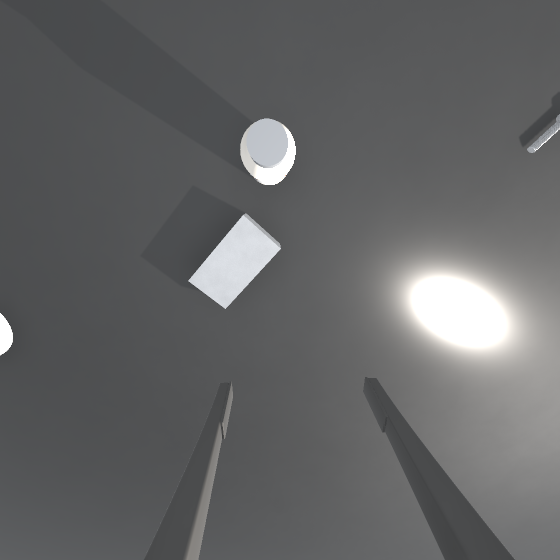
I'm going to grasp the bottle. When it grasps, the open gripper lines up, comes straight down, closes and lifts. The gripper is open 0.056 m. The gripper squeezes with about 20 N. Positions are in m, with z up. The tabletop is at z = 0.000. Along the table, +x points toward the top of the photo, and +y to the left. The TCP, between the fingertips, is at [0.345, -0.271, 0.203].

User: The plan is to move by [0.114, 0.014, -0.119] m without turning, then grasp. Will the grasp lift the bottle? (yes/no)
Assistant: yes

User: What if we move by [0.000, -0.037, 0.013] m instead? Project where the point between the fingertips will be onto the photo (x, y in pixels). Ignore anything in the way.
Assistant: [399, 409]

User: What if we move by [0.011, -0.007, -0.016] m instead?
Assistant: [310, 342]

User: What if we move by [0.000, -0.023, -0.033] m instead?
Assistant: [333, 340]

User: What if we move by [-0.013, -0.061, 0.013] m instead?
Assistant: [453, 434]
